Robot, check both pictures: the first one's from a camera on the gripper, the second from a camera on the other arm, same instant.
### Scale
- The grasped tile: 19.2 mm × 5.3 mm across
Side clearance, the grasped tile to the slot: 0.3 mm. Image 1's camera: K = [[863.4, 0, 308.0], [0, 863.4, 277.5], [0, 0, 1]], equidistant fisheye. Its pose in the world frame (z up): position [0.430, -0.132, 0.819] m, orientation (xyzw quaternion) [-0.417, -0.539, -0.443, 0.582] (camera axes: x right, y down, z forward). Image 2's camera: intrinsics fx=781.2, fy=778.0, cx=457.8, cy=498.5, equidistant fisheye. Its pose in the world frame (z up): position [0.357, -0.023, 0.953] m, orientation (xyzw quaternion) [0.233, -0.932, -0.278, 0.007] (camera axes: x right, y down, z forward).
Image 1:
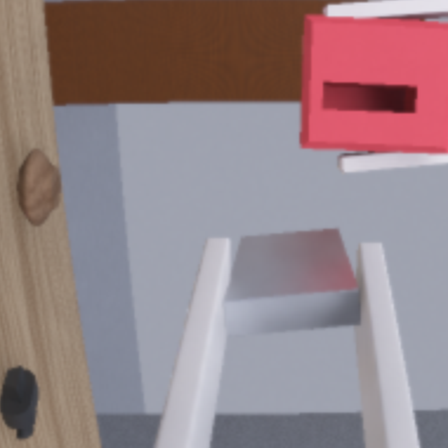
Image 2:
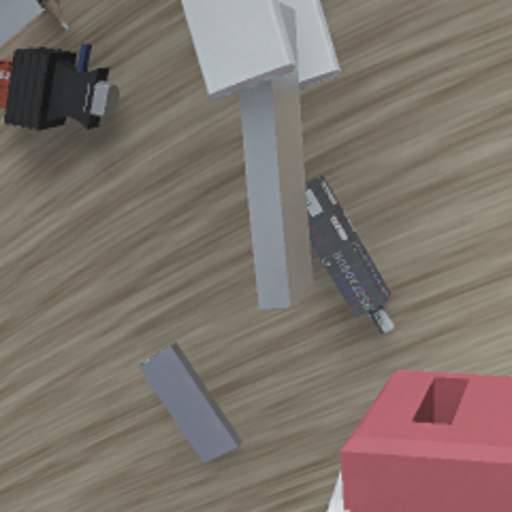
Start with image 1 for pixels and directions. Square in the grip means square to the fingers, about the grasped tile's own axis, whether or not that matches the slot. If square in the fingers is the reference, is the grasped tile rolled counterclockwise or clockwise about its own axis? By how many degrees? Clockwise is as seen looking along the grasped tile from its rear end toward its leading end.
Counterclockwise, 7°
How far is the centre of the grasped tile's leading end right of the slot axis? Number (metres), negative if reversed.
-0.0164
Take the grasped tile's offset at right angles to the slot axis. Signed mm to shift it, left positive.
-16.4 mm
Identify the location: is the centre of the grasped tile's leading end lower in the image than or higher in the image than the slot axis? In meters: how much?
Lower, 0.0294 m
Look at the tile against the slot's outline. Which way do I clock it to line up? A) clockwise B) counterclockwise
A
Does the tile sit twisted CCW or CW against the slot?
It sits twisted 7° CCW.
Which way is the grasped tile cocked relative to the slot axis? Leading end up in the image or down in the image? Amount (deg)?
Up, 2°
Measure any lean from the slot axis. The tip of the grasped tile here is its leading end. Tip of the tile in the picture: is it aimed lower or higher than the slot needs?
higher
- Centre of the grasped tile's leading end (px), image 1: [290, 245]
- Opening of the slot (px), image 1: [369, 97]
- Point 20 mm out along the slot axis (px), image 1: [378, 95]
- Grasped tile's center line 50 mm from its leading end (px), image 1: [292, 311]
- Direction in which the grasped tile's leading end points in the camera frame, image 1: [-0.02, -0.22, 0.97]
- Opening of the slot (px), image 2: [442, 398]
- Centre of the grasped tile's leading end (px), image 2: [287, 295]
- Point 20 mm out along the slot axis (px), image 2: [443, 272]
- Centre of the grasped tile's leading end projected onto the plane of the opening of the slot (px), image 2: [291, 359]
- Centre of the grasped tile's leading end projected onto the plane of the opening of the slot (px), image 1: [291, 236]
